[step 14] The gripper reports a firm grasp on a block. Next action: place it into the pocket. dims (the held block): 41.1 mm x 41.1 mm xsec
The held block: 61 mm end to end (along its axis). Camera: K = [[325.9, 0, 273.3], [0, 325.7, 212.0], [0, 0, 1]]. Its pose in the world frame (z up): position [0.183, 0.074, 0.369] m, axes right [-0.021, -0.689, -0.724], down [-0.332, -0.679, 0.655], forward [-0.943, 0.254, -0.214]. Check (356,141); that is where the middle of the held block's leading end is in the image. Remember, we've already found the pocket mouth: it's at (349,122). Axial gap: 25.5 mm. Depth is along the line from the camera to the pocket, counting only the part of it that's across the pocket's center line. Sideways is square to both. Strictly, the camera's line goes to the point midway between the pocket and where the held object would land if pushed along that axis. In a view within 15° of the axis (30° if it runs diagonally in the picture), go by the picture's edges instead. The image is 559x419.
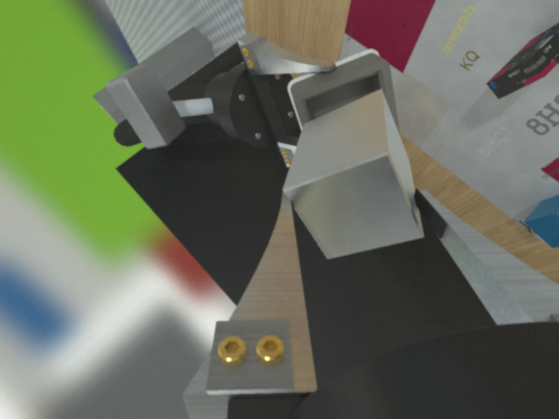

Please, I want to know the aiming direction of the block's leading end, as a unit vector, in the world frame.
[-0.50, 0.48, -0.72]
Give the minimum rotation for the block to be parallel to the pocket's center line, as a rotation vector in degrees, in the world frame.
[12, 9, -3]
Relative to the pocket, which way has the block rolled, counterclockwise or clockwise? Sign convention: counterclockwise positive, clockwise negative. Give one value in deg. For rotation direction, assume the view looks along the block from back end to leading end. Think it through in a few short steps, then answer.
Across its leading end, its midline runs from (322,154) to (394,126)
Matched to the pocket, that would run from (320,149) to (395,132)
So it's rolled about 10° counterclockwise
Answer: 10
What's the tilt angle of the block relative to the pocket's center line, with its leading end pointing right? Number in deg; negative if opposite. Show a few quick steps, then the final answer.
Leading end at (356,141)
50 mm back along its center line: (354,197)
If it were straight, that would be at (386,191)
The difference has a component of 31.0 px left
At about 2.55 px/mm, that's 31.0 / 2.55 = 12.2 mm
Its back end leans asin(12.2 / 50) = 14° that way, so its leading end points right
Answer: 14
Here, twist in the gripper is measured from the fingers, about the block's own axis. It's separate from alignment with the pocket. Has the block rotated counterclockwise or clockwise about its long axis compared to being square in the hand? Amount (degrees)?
counterclockwise, 31°
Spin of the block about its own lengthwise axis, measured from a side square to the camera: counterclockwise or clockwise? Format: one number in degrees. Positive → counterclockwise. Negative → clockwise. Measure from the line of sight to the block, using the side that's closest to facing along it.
24
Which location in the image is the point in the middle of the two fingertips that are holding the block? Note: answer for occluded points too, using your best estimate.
(352,195)
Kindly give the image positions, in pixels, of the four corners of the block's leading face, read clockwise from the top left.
(305,124), (380,90), (406,157), (336,181)
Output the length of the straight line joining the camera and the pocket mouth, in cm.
20.4 cm
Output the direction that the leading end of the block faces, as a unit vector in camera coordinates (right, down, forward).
[0.21, -0.63, 0.75]
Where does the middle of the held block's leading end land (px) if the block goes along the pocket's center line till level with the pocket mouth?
(345,123)
